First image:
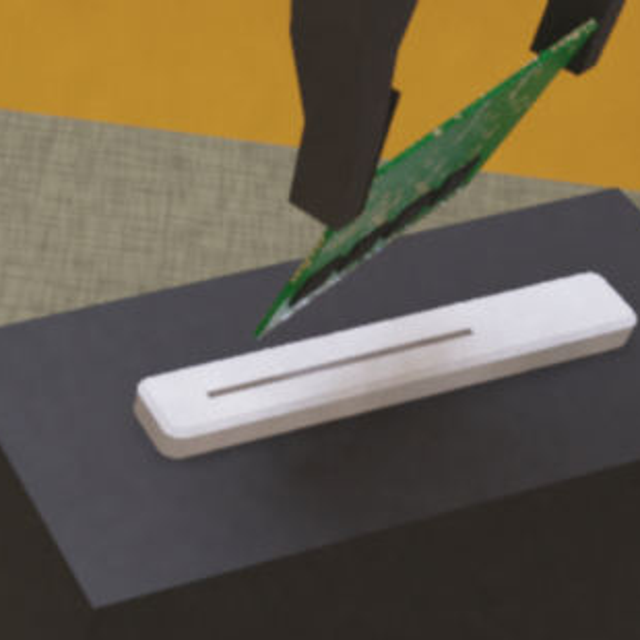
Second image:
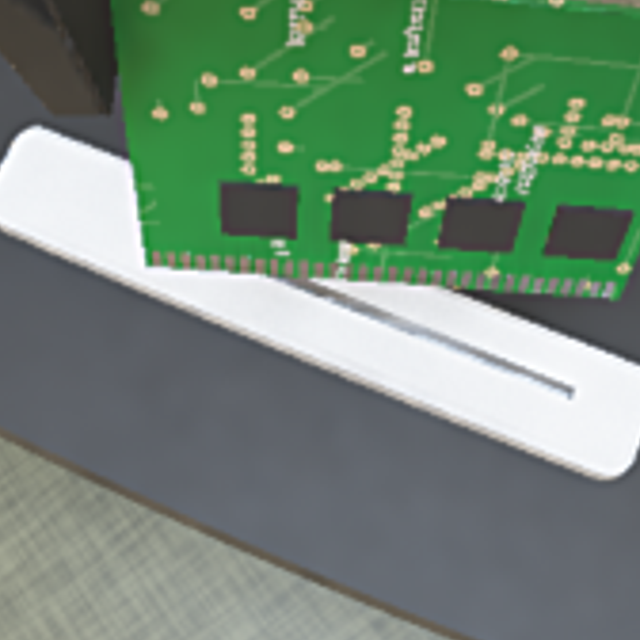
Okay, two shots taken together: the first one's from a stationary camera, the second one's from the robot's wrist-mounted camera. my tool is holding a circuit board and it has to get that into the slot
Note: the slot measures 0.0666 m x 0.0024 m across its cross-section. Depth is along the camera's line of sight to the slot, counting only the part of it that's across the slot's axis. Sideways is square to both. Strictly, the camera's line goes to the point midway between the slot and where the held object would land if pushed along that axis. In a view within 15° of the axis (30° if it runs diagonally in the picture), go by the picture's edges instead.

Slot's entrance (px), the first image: (342, 362)
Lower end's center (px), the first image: (362, 258)
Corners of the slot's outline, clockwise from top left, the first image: (206, 391), (467, 327), (473, 334), (211, 398)
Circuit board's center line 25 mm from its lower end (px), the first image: (417, 186)
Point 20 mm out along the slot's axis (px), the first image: (366, 291)
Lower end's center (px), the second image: (384, 279)
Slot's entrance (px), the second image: (382, 316)
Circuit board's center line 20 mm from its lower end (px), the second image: (398, 185)
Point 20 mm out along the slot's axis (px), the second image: (379, 277)
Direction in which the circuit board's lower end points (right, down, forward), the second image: [-0.13, 0.57, 0.81]
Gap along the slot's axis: 27.7 mm
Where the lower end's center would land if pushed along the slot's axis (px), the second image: (387, 333)
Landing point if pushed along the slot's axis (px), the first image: (329, 357)

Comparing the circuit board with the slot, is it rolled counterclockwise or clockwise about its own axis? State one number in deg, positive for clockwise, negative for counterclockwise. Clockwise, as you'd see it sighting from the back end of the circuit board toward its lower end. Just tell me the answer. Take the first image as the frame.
-21

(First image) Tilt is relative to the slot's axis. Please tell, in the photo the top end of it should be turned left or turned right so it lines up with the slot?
left

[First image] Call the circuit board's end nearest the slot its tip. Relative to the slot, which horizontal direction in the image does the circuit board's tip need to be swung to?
Right

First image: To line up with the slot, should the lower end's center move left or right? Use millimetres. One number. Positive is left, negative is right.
-3.0

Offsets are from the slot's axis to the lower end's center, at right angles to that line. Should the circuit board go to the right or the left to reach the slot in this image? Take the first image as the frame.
The right

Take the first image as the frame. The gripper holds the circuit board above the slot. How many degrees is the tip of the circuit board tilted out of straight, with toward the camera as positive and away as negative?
-13°

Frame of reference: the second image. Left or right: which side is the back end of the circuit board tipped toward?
Right

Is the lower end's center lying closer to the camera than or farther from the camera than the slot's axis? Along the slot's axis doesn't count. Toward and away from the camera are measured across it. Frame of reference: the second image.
Closer

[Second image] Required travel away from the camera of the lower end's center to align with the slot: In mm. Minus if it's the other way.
2.9
